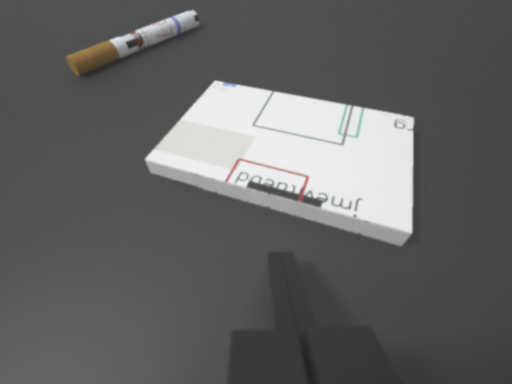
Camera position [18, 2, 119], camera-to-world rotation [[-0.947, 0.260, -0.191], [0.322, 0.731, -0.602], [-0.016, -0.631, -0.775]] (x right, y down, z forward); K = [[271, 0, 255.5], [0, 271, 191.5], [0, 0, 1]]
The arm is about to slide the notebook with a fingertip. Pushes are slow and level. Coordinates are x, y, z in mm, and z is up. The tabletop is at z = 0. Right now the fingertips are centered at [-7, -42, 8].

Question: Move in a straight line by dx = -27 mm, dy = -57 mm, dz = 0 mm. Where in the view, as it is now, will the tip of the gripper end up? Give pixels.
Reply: [286, 162]

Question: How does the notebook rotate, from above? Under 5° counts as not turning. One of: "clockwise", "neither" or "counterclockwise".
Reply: neither

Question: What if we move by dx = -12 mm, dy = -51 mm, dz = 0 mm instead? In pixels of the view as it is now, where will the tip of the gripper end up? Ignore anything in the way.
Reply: [265, 175]
